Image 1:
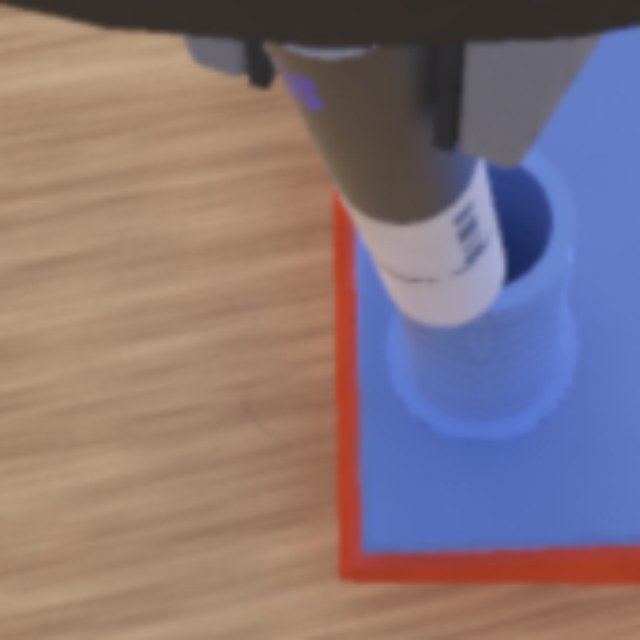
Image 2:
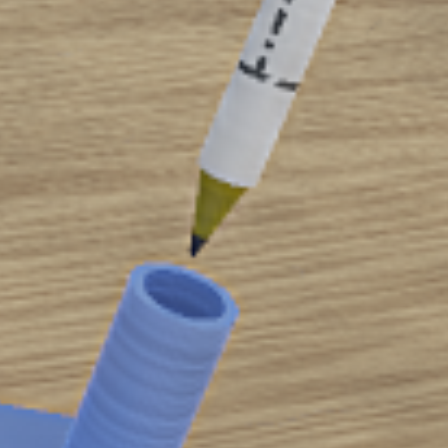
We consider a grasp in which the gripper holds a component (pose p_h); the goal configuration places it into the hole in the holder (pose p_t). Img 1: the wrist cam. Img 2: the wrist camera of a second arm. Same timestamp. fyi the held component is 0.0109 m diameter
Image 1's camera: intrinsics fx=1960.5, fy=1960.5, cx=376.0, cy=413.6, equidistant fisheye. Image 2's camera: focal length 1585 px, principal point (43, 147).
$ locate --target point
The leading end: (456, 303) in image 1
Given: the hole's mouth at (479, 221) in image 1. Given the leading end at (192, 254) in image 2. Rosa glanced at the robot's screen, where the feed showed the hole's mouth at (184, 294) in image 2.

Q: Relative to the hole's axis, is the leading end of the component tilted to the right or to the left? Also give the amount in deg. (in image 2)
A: 1 deg left
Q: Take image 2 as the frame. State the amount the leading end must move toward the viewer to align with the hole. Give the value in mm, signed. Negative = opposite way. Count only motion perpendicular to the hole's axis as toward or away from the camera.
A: 10
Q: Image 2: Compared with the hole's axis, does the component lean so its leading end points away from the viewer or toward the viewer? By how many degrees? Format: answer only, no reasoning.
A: 7 deg toward
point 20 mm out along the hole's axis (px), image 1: (478, 143)
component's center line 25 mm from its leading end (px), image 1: (435, 243)
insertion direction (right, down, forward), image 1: [0.06, 0.26, 0.96]
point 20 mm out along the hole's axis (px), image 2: (225, 193)
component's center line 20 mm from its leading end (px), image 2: (235, 151)
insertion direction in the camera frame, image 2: [-0.30, 0.86, 0.41]
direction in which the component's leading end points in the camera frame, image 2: [-0.34, 0.89, 0.30]
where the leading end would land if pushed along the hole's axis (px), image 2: (187, 267)
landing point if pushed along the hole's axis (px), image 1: (457, 312)
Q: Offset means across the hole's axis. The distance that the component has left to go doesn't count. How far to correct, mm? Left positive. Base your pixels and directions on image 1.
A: -3 mm
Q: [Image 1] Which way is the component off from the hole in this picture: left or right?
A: left
